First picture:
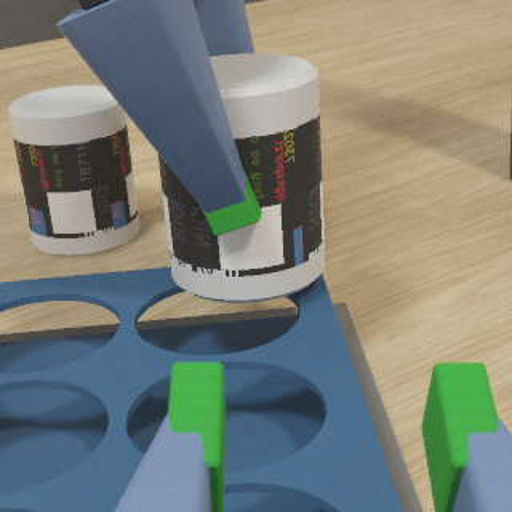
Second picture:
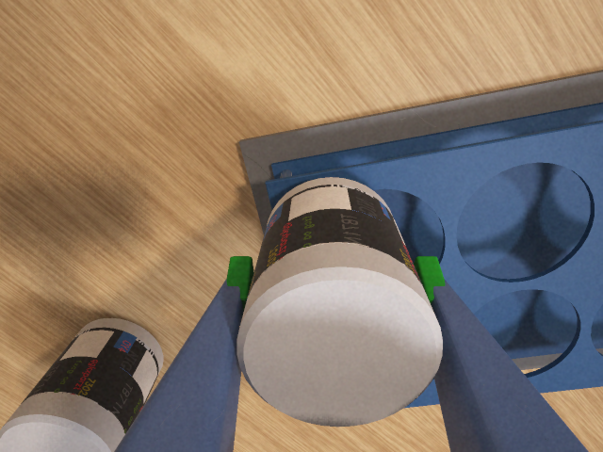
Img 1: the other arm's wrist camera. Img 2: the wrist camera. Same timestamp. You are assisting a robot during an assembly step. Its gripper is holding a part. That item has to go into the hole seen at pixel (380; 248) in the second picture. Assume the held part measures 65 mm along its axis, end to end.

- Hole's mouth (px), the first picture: (217, 313)
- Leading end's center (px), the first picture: (248, 271)
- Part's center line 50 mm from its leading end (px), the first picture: (237, 120)
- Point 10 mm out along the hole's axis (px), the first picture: (214, 284)
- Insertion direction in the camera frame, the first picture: [0.07, 0.90, 0.43]
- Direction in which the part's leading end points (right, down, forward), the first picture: [0.07, 0.90, 0.43]
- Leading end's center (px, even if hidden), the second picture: (330, 236)
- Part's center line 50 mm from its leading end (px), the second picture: (336, 320)
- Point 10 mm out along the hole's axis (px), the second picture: (384, 261)
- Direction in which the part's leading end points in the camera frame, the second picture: [0.03, -0.43, 0.90]
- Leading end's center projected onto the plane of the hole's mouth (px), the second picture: (329, 231)
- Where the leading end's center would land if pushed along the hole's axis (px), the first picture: (249, 284)
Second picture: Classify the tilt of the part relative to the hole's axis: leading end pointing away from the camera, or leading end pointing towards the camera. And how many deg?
0 deg
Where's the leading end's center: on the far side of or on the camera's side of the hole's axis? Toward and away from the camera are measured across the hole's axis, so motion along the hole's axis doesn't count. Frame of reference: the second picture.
Camera's side
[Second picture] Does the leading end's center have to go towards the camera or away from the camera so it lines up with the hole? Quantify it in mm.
Away, 11.8 mm
